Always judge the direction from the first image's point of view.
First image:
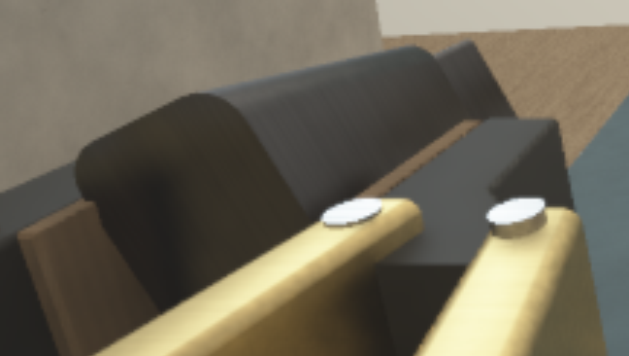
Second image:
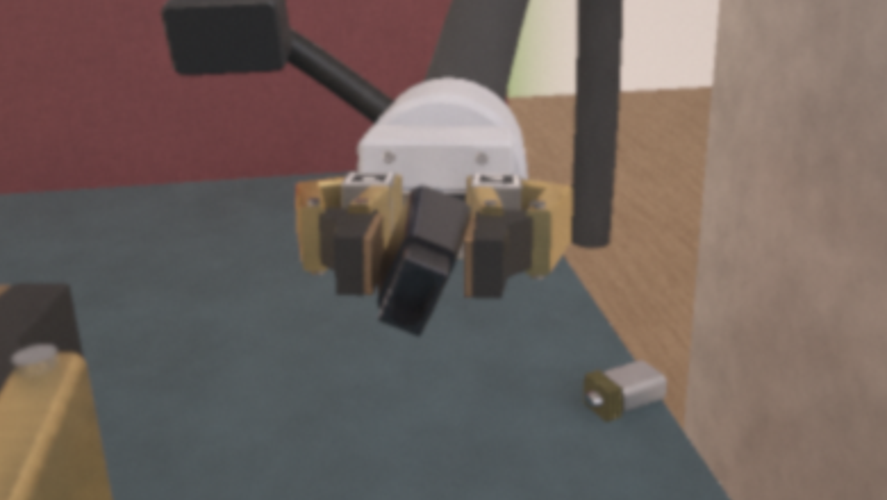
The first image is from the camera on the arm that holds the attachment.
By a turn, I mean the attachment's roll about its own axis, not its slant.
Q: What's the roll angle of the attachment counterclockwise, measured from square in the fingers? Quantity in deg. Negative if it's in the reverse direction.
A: 23.0
